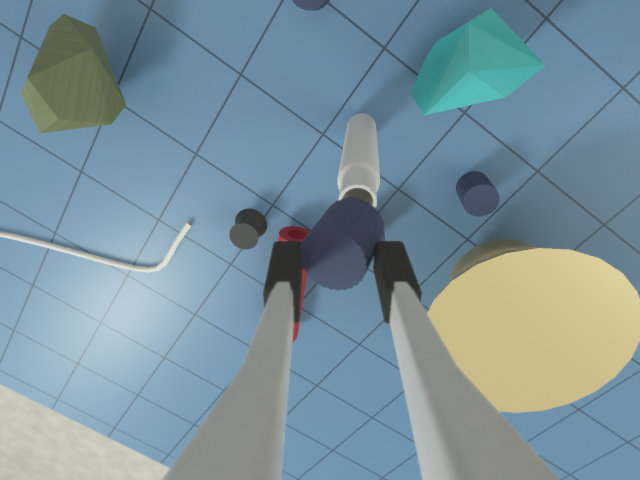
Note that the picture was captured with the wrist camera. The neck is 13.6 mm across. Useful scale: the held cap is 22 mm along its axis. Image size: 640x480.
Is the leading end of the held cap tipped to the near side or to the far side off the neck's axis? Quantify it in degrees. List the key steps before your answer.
Leading end at x=353, y=225
20 mm back along its center line: x=334, y=256
If it were straight, that would be at x=351, y=257
The difference has a component of 1.8 px to the far side
At about 3.09 px/mm, that's 1.8 / 3.09 = 0.6 mm
Its tail end leans asin(0.6 / 20) = 2° that way, so its leading end points to the near side
So: Near side, 2°
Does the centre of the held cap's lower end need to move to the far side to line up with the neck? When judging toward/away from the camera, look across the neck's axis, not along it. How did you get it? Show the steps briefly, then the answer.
Leading end at x=353, y=225, neck at x=357, y=202
Gap along the axis ≈ 16.3 mm
Pushed straight on, it lands at x=355, y=205
Its miss has a component of 3.0 px to the far side
Scale that way ≈ 2.62 px/mm
Offset = 3.0 / 2.62 = 1.1 mm
So: No
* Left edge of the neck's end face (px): x=338, y=201
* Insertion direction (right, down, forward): [0.10, -0.47, 0.88]
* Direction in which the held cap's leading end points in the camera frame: [0.34, -0.46, 0.82]
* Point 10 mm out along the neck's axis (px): x=356, y=214
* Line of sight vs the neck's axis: 23°
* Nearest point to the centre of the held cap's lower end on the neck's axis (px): x=356, y=222
